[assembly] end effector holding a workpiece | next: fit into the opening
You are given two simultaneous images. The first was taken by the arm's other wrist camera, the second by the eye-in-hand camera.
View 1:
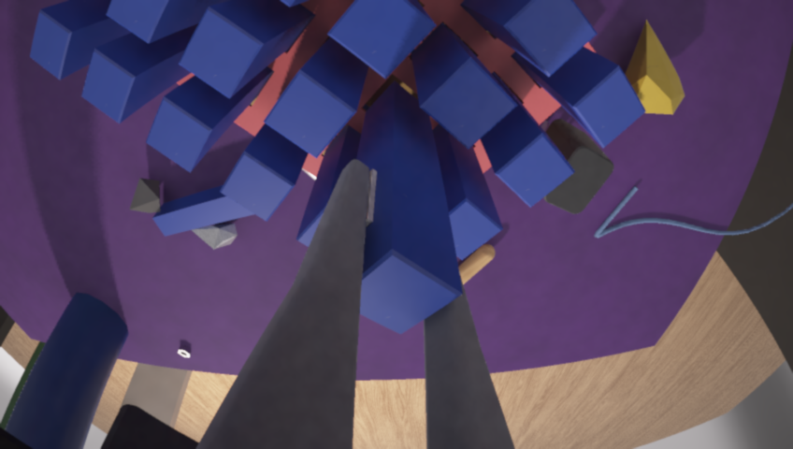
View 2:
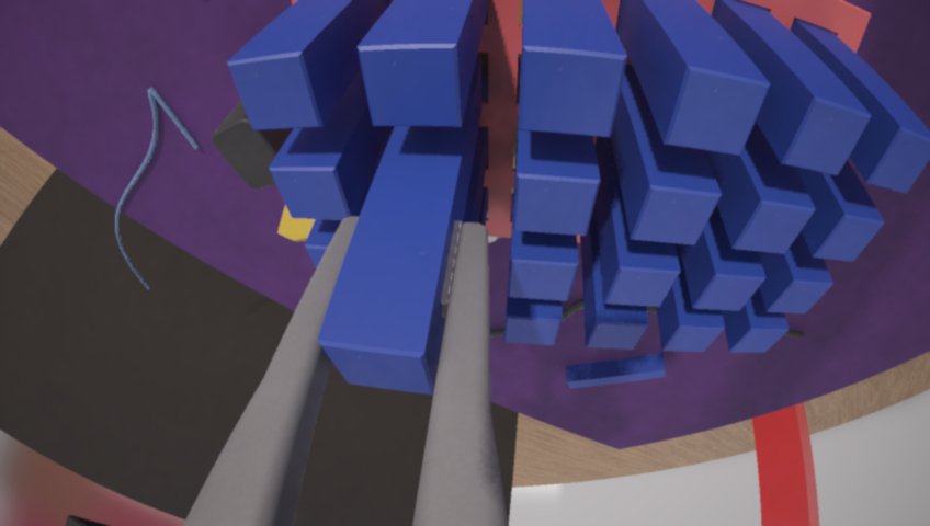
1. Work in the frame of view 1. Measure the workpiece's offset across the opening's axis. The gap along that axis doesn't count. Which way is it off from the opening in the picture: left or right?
Right
